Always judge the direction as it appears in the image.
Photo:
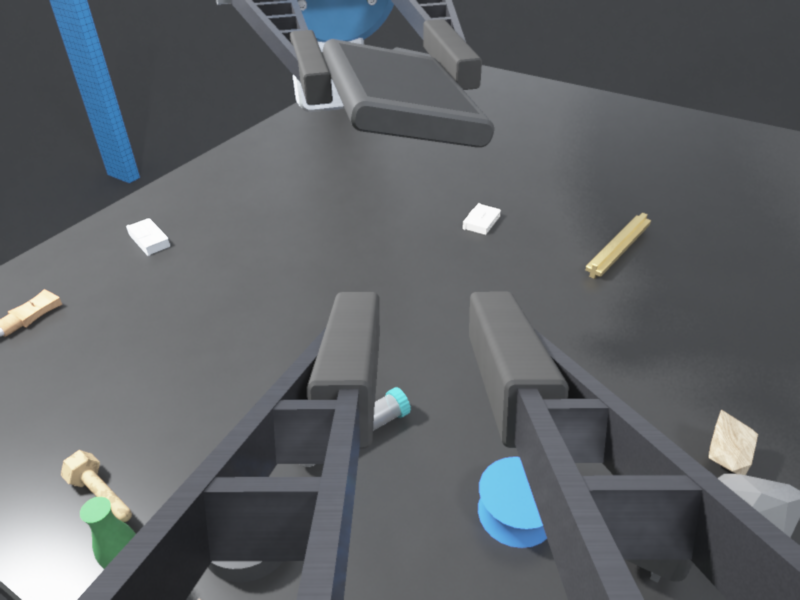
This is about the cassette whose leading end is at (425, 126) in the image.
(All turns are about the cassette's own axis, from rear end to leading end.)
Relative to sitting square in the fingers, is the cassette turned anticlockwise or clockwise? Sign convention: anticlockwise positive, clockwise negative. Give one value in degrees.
-14.5
